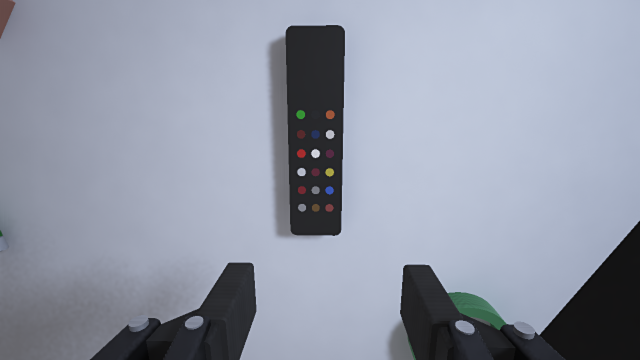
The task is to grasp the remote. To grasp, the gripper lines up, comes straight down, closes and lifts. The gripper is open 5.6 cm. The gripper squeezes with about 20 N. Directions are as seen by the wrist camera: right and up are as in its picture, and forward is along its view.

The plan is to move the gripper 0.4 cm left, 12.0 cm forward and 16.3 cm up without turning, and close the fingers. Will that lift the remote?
Yes

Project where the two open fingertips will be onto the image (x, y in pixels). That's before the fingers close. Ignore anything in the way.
(282, 26) and (354, 25)

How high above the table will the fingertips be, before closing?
1.0 cm

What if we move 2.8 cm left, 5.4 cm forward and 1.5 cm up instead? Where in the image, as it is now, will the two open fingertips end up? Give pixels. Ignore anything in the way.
(227, 227) and (325, 228)

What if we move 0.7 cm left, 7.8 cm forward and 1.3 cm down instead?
(270, 264) and (357, 265)
